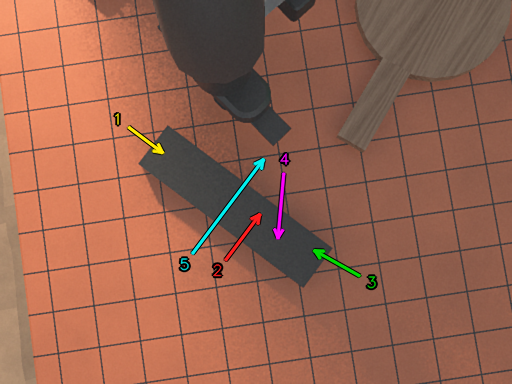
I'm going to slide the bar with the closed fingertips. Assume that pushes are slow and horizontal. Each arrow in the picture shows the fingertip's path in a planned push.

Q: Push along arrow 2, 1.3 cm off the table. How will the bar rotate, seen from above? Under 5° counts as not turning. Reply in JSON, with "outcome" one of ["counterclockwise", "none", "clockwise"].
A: {"outcome": "counterclockwise"}
